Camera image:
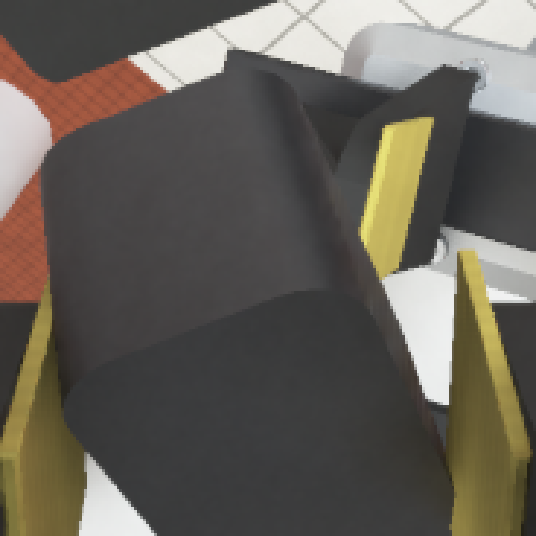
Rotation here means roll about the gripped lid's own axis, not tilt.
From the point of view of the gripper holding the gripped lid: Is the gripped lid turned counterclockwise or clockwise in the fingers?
counterclockwise
